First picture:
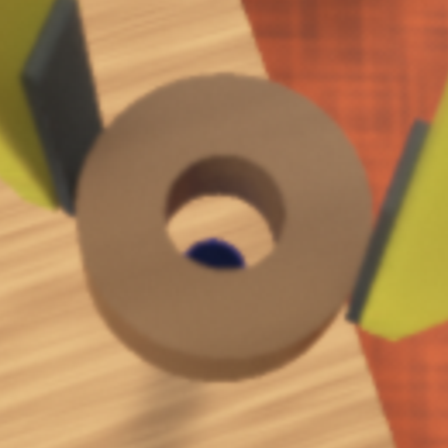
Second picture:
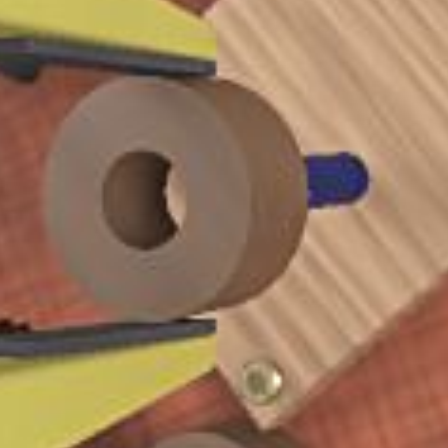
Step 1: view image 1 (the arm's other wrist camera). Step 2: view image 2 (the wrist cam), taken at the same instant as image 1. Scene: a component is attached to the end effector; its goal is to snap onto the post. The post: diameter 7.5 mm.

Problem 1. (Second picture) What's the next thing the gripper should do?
It's lined up and straight, so push it straight on.
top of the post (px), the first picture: (213, 270)
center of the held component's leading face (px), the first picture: (218, 248)
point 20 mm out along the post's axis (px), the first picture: (222, 220)
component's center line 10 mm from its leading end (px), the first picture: (222, 223)
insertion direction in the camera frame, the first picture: [-0.06, 0.12, 0.99]
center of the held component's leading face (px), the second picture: (206, 193)
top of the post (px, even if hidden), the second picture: (229, 190)
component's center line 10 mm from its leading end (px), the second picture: (161, 197)
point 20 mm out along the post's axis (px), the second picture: (141, 199)
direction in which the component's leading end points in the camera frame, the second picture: [0.51, -0.06, 0.86]
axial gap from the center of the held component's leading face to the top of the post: 7 mm
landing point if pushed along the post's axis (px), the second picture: (234, 190)
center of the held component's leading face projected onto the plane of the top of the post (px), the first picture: (215, 264)

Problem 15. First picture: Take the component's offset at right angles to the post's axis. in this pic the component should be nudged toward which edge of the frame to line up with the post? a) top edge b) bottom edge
b

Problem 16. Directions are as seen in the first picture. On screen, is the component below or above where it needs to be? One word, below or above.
above
